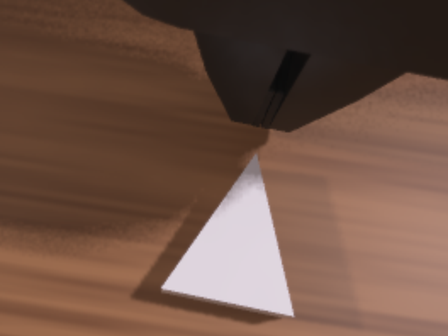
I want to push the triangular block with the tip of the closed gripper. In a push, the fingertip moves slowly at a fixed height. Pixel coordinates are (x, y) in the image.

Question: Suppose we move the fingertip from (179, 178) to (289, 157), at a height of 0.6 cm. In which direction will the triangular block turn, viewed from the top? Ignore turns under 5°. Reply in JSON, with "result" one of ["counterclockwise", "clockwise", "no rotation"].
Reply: {"result": "clockwise"}
